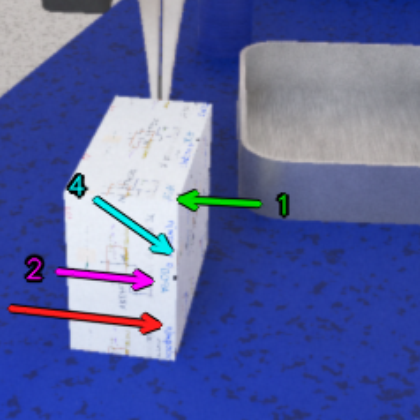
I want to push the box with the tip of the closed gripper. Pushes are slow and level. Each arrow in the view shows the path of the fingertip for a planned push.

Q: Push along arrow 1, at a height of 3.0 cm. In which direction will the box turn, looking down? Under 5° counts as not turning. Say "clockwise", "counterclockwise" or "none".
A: counterclockwise
